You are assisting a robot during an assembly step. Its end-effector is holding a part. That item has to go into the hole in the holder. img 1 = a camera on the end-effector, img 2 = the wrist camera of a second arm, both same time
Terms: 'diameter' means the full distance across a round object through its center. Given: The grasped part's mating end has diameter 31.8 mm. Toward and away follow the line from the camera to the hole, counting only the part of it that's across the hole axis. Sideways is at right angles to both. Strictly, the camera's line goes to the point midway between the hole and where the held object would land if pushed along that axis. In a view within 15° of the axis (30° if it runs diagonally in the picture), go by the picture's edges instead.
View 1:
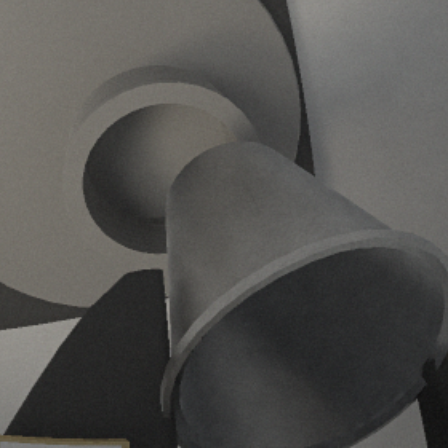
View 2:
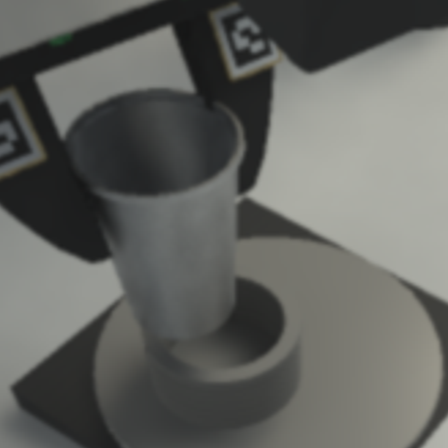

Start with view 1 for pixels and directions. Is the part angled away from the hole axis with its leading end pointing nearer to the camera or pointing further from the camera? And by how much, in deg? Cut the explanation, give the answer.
nearer, 1 deg

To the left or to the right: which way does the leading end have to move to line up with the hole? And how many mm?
left, 12.5 mm
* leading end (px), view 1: (233, 206)
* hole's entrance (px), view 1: (166, 183)
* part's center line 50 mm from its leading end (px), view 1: (314, 354)
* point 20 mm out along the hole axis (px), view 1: (178, 218)
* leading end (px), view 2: (183, 301)
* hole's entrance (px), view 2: (221, 320)
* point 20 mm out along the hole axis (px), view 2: (215, 274)
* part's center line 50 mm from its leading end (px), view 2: (157, 158)
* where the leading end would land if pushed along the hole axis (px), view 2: (189, 340)
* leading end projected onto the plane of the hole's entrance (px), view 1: (216, 177)

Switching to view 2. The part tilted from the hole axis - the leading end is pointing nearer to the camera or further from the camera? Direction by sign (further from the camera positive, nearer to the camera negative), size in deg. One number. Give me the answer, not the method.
-1
